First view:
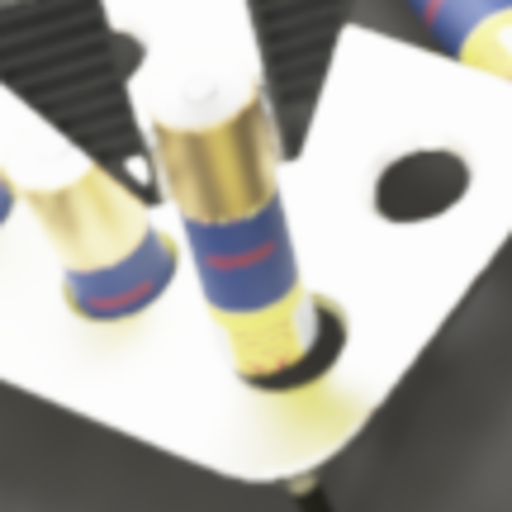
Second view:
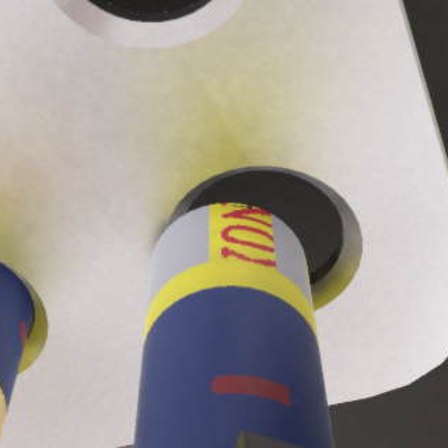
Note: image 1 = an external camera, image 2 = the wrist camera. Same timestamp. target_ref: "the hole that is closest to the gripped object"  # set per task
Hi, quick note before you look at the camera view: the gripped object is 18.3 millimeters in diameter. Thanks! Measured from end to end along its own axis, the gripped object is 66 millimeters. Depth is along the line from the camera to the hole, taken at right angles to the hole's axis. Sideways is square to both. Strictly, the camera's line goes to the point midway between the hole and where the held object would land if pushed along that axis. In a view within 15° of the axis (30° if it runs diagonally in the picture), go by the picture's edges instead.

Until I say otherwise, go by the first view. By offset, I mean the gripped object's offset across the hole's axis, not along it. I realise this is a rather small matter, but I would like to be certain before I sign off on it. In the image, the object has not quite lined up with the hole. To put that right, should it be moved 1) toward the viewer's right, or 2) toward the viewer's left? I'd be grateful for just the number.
1
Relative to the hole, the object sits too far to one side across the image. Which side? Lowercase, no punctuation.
left
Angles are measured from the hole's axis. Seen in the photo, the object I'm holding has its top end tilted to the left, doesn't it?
No
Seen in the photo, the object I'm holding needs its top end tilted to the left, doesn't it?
Yes
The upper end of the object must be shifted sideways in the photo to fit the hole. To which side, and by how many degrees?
Left, 7°
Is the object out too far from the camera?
Yes
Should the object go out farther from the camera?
No
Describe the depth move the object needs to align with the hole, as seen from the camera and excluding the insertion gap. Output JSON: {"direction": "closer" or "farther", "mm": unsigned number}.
{"direction": "closer", "mm": 3}
